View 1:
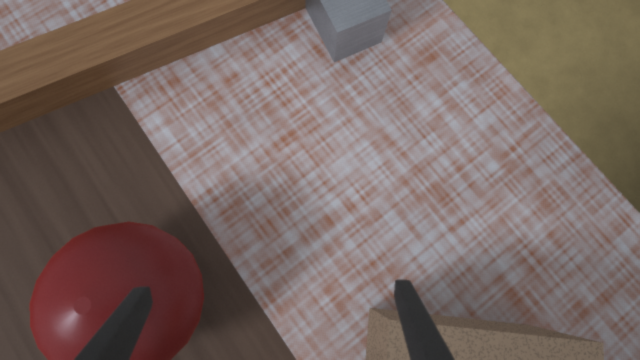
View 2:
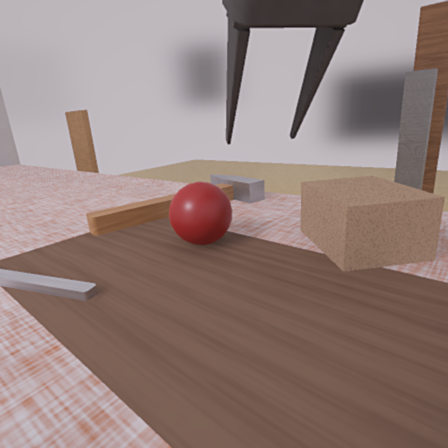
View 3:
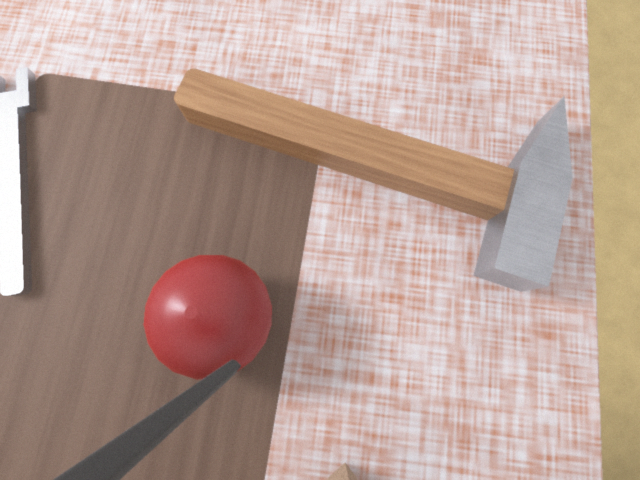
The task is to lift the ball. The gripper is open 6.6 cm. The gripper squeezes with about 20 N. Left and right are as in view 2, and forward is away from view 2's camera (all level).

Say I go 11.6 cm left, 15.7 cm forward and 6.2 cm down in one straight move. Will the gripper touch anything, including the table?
No
